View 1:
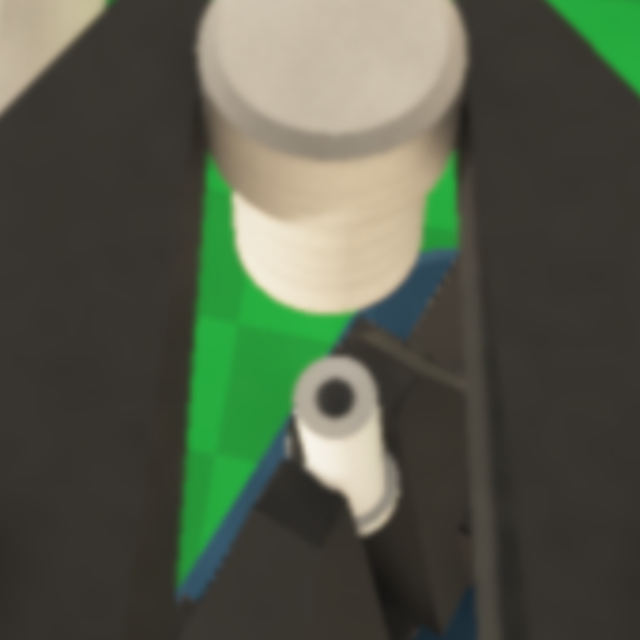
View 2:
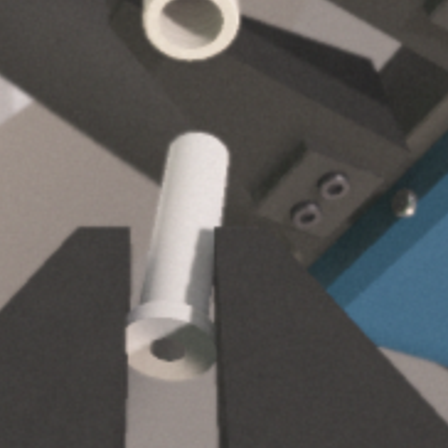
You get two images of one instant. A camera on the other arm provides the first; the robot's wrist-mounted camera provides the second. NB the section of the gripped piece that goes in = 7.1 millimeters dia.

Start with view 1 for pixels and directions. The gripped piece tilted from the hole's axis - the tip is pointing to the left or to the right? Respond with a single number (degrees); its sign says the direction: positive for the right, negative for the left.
-4
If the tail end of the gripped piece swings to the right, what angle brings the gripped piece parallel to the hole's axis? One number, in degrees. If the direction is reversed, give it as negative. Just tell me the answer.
-4
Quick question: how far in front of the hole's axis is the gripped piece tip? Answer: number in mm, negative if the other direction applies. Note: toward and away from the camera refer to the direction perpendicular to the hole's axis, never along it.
1.1
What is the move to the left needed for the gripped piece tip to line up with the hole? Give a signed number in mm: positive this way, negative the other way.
0.8
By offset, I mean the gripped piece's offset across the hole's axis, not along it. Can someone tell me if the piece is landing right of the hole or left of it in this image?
It's landing right of it.
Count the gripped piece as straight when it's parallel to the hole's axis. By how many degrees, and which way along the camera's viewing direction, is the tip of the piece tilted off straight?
6° toward the camera
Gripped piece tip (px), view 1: (335, 398)
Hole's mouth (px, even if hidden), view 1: (328, 227)
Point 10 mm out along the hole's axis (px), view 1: (327, 291)
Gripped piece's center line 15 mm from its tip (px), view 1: (343, 446)
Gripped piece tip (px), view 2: (198, 155)
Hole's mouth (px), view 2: (191, 21)
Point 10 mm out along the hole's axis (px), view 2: (191, 62)
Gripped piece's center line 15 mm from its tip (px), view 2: (184, 246)
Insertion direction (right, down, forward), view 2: [-0.01, -0.64, 0.77]
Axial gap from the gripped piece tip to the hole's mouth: 27.6 mm
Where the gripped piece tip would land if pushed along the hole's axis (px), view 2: (194, 29)
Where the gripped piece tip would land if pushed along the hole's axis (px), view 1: (340, 242)
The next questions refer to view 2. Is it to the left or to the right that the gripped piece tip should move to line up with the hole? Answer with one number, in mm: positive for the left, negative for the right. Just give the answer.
0.5
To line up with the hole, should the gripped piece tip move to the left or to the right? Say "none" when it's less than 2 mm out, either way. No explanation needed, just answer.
none
